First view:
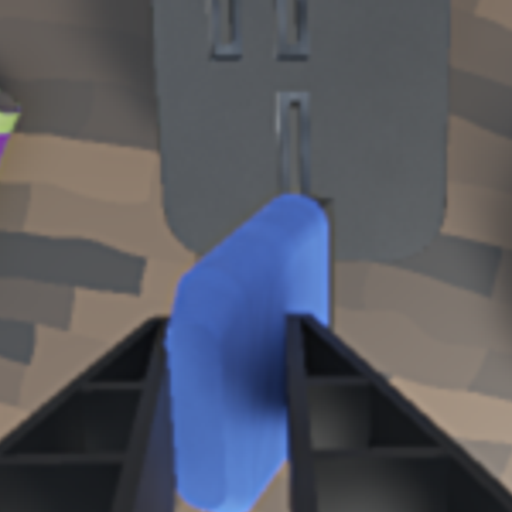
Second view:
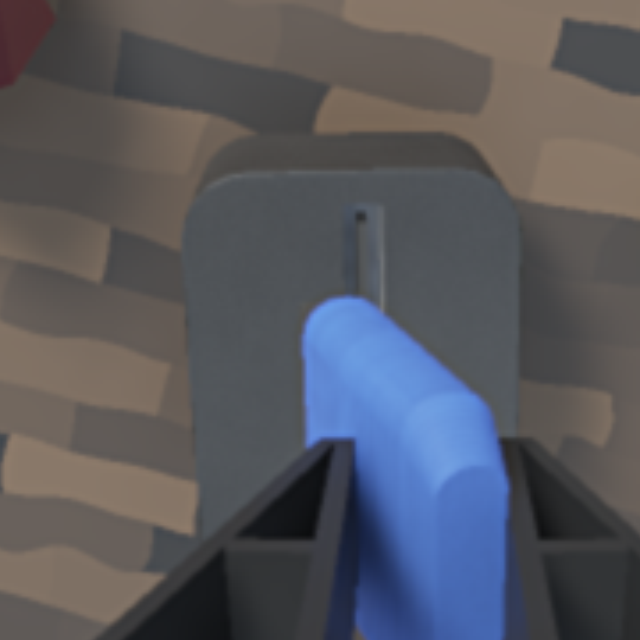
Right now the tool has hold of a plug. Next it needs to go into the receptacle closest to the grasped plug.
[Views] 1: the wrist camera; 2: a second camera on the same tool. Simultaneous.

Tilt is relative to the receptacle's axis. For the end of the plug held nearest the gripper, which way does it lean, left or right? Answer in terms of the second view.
right
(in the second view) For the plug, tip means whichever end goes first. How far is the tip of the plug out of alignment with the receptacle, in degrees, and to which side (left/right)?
16 degrees, left
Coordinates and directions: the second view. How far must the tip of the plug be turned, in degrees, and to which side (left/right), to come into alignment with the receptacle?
16 degrees, right
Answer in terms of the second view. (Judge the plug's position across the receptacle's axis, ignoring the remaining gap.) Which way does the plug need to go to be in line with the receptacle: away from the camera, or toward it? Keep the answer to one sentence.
It needs to go away from the camera.
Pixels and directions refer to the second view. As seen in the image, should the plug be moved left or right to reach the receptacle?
Right
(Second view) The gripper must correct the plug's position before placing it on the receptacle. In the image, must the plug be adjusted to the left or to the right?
To the right
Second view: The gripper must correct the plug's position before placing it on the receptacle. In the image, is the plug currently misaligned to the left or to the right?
To the left
